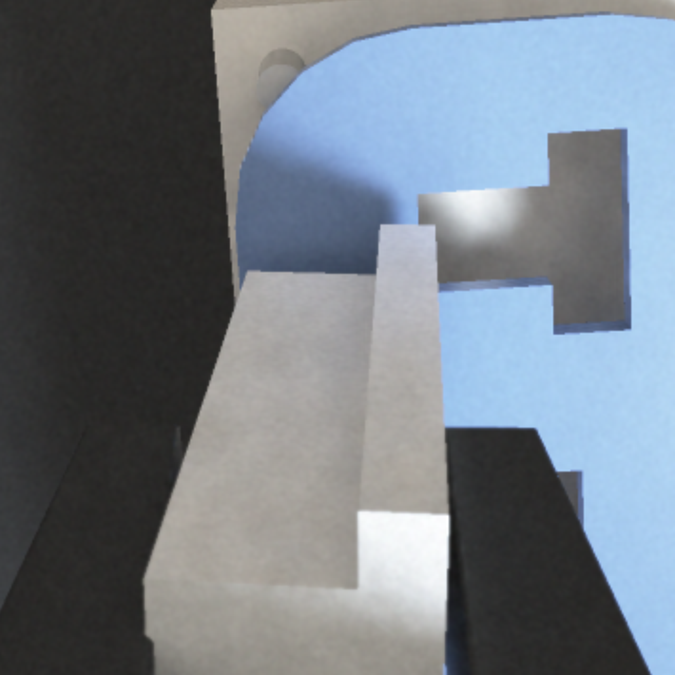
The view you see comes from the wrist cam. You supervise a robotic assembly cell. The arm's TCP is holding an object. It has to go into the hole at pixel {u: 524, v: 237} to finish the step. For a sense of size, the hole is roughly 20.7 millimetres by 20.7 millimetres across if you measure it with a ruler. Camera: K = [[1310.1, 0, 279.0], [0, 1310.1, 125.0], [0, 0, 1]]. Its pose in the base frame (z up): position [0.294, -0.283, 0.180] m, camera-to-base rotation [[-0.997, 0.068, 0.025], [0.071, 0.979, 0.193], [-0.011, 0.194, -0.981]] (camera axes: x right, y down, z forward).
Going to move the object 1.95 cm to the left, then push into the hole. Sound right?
Not yet. That move goes the wrong way. Tilt the object's back end 6° to the right, pivoting on its tip. Twist it 4° anticlockwise, as seen from its back end. Shift the object 1.95 cm to the right. Then push it straight in.

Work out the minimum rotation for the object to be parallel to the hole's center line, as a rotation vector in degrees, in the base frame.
[3, -5, 0]

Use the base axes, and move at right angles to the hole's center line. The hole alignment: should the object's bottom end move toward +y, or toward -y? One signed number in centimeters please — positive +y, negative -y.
-0.54

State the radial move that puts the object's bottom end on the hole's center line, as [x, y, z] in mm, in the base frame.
[-18.7, -5.4, 0.0]

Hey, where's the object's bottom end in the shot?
(339, 310)

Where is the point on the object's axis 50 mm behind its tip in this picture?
(295, 631)

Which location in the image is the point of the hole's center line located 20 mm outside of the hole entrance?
(565, 303)

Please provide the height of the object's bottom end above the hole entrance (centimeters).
0.27 cm

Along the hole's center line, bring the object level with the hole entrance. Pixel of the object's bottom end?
(338, 301)

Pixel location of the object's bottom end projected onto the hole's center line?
(529, 245)

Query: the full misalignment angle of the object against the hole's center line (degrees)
6°
